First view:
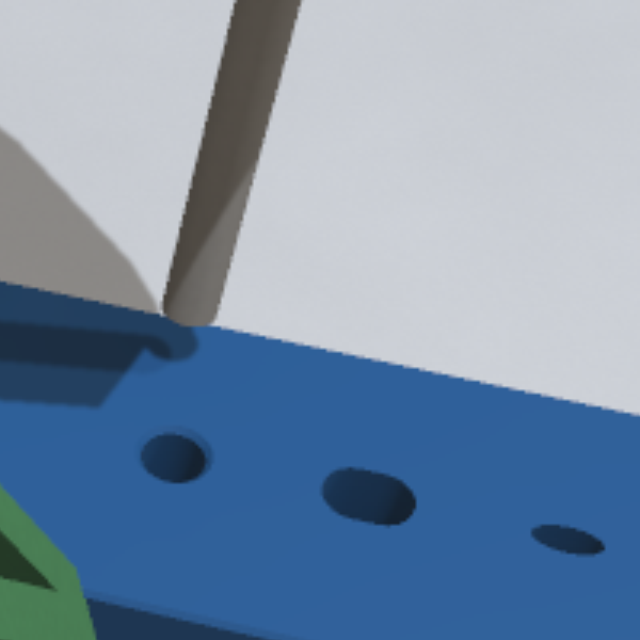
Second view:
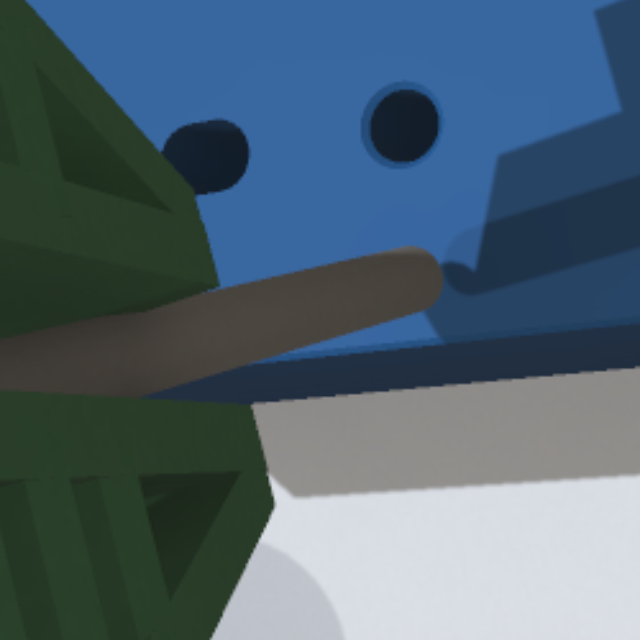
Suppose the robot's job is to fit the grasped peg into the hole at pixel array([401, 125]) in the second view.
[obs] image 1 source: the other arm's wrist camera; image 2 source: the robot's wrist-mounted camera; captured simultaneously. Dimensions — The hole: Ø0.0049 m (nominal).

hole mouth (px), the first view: [174, 453]
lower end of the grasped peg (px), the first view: [189, 310]
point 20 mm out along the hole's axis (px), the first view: [219, 247]
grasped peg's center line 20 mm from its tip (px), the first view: [251, 64]
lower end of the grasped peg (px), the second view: [410, 279]
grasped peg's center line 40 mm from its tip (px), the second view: [82, 367]
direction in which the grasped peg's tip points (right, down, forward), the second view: [0.53, -0.14, 0.83]
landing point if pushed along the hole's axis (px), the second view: [435, 283]
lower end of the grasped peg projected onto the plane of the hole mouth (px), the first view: [180, 351]

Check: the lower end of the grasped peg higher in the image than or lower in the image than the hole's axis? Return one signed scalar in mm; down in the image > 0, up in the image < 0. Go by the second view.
9.4

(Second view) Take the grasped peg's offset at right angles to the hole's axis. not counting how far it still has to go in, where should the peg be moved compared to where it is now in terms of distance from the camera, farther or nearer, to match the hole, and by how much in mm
farther, 5.2 mm

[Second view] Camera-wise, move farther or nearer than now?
Farther

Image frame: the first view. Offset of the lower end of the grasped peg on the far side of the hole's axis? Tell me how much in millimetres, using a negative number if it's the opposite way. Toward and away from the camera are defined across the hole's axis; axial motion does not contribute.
10.7

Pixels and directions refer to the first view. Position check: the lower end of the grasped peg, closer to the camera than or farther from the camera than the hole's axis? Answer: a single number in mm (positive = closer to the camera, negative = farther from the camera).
-10.7
